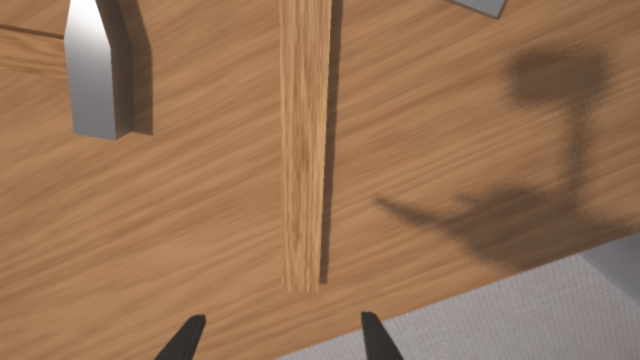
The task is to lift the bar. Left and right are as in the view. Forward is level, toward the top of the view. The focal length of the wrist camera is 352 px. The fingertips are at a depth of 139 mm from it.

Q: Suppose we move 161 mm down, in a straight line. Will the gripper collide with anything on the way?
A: No

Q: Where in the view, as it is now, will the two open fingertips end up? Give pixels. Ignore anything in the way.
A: [263, 167] and [338, 166]

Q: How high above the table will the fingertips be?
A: 11 mm
